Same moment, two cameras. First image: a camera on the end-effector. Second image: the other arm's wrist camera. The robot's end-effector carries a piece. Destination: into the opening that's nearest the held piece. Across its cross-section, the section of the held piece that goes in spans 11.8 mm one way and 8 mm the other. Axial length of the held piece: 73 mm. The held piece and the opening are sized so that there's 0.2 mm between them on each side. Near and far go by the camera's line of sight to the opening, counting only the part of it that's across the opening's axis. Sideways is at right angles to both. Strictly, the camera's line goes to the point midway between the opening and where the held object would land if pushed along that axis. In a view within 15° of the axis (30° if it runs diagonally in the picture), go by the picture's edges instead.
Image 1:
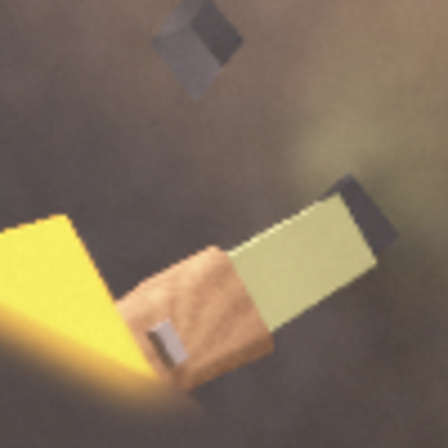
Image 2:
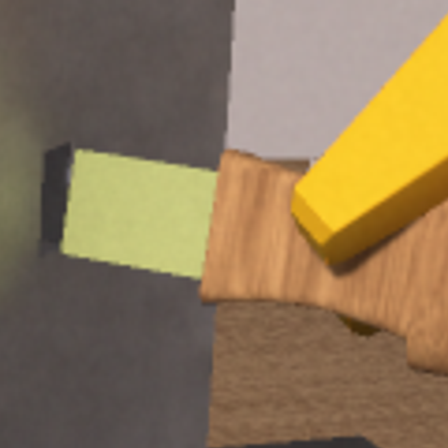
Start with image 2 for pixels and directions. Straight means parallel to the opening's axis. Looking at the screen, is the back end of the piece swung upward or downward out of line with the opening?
downward

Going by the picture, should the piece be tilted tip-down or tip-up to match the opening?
tip-down

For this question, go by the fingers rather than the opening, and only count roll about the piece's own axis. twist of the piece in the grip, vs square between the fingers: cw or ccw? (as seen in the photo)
ccw

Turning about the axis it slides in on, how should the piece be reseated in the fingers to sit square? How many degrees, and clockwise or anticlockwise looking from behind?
24 degrees clockwise

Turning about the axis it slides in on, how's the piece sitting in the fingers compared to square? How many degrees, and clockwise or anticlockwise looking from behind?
24 degrees anticlockwise

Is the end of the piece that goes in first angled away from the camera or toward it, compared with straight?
away

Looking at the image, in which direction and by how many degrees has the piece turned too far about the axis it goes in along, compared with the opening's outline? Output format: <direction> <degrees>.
clockwise 11

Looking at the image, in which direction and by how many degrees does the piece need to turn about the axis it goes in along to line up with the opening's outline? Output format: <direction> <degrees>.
counterclockwise 11
